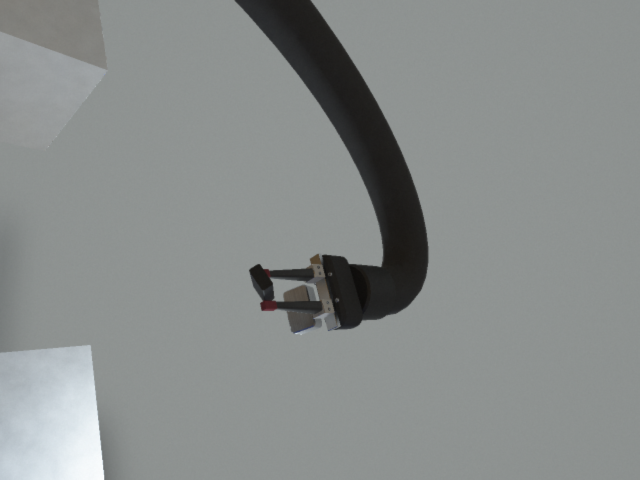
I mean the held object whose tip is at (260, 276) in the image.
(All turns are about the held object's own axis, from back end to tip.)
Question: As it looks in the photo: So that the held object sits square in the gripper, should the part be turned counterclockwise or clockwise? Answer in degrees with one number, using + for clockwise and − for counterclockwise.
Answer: 22

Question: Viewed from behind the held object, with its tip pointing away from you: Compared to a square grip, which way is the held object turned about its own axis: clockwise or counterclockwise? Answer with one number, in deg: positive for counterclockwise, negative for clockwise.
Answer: -22
